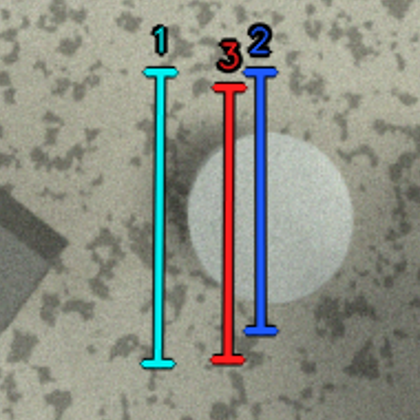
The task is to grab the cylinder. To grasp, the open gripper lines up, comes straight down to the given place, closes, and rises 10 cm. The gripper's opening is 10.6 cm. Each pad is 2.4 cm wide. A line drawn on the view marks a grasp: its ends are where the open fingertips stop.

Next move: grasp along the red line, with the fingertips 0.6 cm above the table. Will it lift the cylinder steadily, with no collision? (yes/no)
yes
